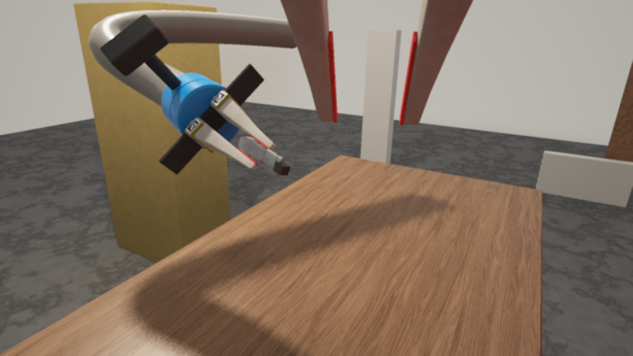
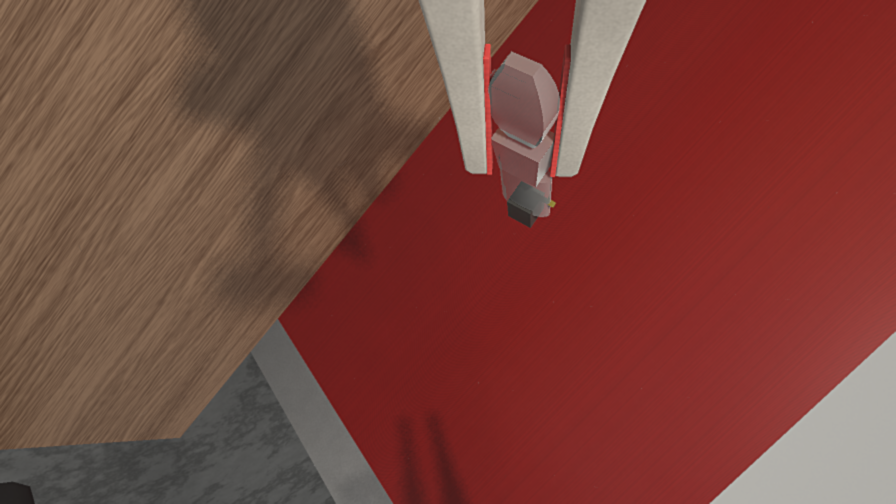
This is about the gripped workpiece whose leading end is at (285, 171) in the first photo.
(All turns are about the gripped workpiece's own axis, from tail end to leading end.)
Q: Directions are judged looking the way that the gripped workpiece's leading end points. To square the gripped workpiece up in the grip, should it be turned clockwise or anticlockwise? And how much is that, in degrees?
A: Anticlockwise, 29 degrees
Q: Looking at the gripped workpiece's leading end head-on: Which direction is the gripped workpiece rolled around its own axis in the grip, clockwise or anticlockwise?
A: Anticlockwise
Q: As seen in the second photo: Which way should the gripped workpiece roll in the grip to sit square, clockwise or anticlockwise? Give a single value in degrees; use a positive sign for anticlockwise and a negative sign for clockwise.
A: 29
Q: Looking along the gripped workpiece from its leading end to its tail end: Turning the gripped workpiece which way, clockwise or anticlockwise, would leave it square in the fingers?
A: Clockwise
